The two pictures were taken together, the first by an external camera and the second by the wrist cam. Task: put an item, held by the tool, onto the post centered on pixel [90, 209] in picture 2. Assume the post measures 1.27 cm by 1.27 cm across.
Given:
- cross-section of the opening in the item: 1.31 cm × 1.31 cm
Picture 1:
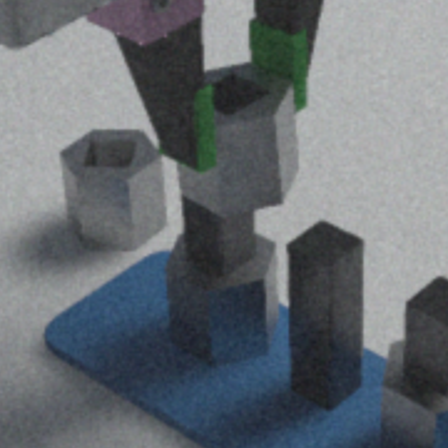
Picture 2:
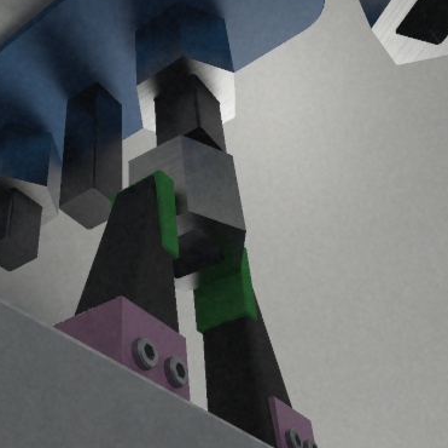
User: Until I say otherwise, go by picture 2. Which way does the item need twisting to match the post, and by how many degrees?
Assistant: Counterclockwise, 5°

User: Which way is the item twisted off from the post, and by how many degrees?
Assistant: Clockwise, 5°

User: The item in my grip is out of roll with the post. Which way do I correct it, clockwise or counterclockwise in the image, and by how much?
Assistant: Counterclockwise, by 5°.

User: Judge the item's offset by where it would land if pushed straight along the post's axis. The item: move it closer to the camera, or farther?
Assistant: Farther

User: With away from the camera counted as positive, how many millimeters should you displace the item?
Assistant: 15 mm

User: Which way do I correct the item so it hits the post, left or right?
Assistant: left

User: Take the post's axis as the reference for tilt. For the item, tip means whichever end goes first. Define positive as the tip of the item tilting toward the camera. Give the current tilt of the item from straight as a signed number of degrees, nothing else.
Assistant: -3

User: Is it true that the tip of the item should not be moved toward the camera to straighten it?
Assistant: No
